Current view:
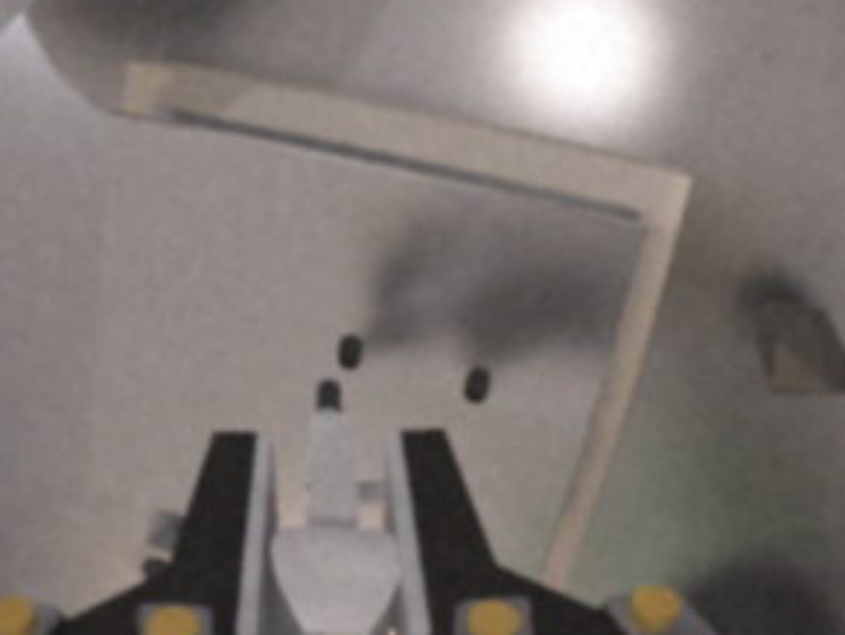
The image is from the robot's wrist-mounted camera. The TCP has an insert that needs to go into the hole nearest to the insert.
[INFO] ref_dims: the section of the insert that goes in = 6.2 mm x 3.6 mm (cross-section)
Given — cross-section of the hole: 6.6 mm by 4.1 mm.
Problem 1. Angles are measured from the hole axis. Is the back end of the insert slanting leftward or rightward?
It slants rightward.
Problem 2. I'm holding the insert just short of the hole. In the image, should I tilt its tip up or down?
Down
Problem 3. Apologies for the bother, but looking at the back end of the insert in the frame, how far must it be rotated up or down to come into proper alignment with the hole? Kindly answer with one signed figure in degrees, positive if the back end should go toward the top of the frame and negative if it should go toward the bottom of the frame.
+7°
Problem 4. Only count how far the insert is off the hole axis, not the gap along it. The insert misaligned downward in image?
Yes
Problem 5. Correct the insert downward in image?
No
